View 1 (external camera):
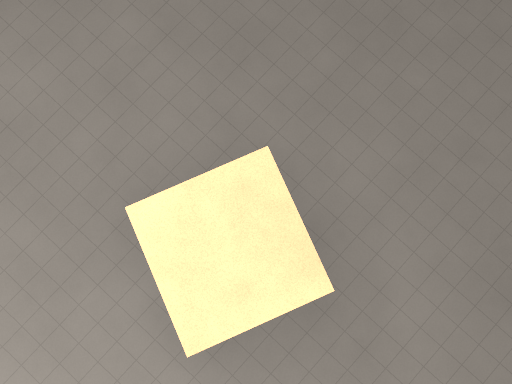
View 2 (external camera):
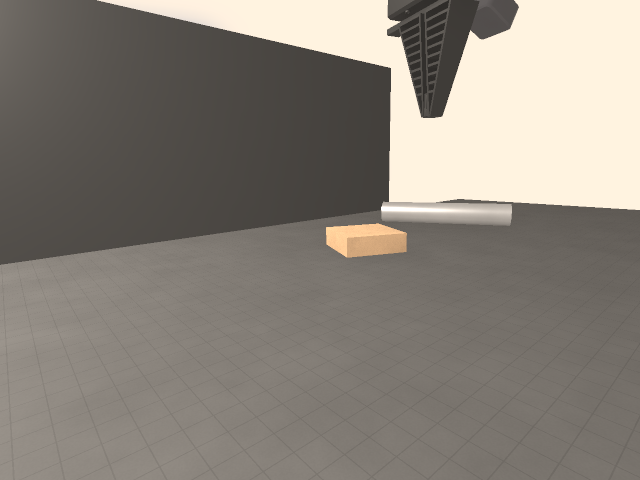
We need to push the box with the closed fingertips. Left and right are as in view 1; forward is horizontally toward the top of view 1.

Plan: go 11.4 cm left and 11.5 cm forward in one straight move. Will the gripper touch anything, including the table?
No
